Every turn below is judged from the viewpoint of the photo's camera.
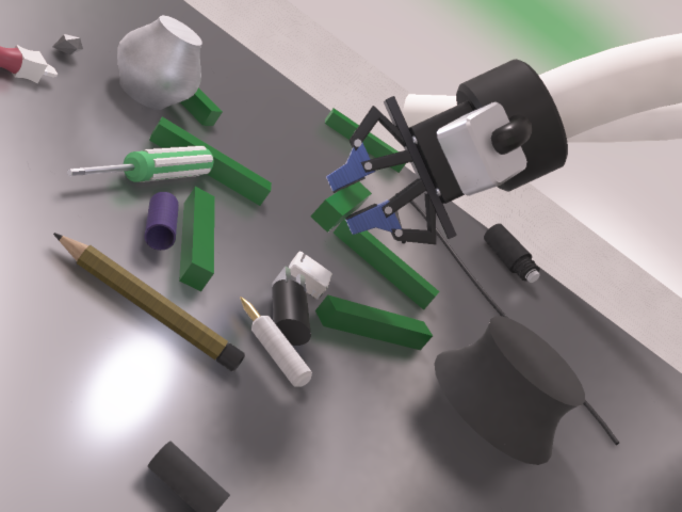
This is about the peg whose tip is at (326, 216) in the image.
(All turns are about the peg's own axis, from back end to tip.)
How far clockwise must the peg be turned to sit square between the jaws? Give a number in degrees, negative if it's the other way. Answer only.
23.2
